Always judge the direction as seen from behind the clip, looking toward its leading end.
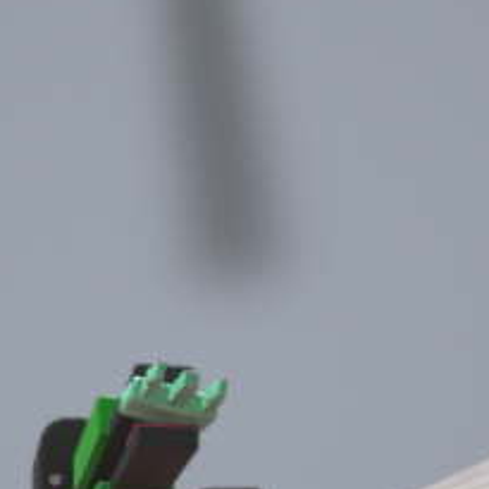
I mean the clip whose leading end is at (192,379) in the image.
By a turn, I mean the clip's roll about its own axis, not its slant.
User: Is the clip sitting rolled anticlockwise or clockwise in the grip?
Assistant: Anticlockwise
